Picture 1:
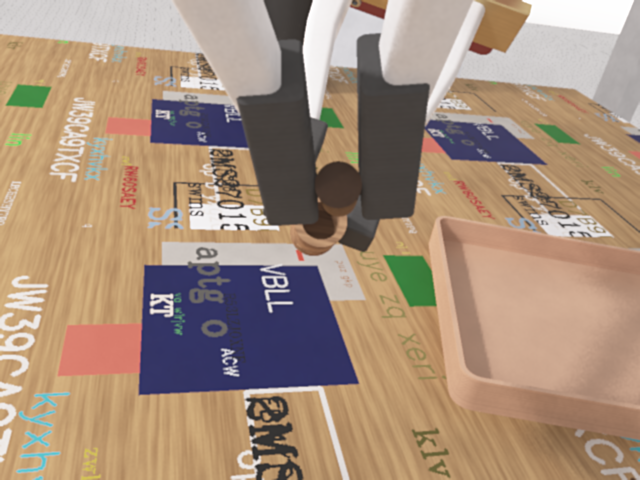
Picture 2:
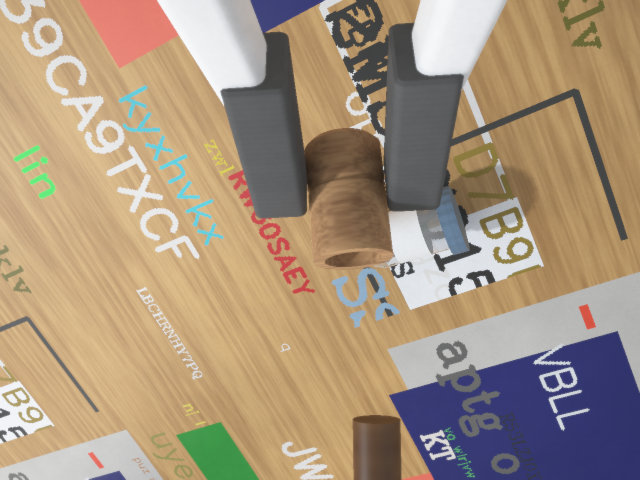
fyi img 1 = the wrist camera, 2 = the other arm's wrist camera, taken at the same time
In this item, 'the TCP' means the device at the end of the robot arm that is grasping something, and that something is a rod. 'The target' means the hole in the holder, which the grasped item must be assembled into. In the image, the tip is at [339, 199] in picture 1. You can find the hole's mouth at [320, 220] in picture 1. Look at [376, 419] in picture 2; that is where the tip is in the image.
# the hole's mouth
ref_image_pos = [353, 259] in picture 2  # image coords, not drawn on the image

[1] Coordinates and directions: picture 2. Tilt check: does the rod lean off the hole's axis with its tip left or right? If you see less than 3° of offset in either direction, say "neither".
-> Right
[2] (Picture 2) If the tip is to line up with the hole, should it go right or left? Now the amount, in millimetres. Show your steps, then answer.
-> Tip at [376, 419], hole at [353, 259]
Gap along the axis ≈ 28.7 mm
Pushed straight in, it lands at [360, 258]
Its miss has a component of 6.7 px right
Scale that way ≈ 5.38 px/mm
Offset = 6.7 / 5.38 = 1.2 mm
Answer: 1.2 mm left
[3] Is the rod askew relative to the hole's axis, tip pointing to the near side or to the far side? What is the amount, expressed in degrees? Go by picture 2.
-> 10° to the near side
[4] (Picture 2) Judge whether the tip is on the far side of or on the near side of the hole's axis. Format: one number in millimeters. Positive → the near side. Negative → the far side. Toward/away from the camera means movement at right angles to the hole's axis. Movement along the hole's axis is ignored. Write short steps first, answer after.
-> Tip at [376, 419], hole at [353, 259]
Gap along the axis ≈ 28.7 mm
Pushed straight in, it lands at [360, 258]
Its miss has a component of 0.8 px to the near side
Scale that way ≈ 1.36 px/mm
Offset = 0.8 / 1.36 = 0.6 mm
Answer: 0.6
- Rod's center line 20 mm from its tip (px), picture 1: [338, 192]
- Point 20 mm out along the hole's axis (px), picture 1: [329, 207]
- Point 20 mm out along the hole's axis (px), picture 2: [364, 368]
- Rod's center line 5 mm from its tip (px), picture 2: [377, 449]
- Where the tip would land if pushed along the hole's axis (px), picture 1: [325, 220]
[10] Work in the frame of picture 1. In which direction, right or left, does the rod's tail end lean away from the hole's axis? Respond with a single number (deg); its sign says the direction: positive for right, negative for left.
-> -8
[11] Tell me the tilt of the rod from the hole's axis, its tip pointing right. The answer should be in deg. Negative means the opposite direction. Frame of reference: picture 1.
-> 8
